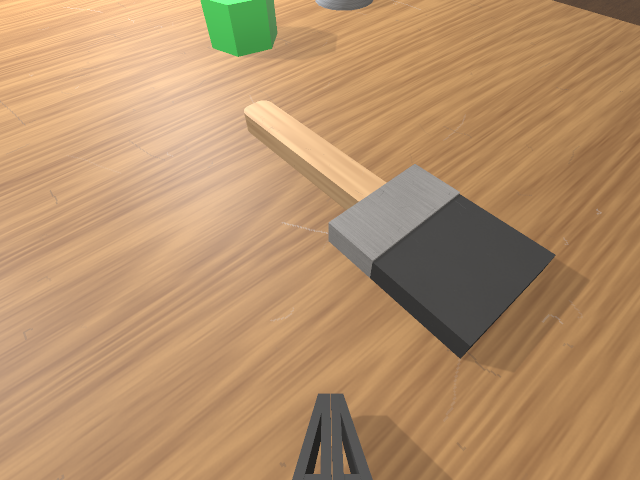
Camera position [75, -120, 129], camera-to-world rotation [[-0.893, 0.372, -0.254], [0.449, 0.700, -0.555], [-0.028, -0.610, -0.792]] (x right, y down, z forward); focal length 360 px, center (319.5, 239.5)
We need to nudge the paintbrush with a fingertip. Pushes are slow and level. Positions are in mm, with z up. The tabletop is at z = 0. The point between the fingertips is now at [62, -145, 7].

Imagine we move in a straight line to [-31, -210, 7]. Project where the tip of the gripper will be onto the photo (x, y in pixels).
[439, 181]

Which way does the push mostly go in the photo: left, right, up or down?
up

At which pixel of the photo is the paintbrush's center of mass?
[381, 207]

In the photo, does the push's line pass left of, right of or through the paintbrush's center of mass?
Right of it

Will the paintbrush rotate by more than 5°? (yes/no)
yes

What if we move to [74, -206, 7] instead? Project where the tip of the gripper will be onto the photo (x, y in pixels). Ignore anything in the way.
[234, 275]
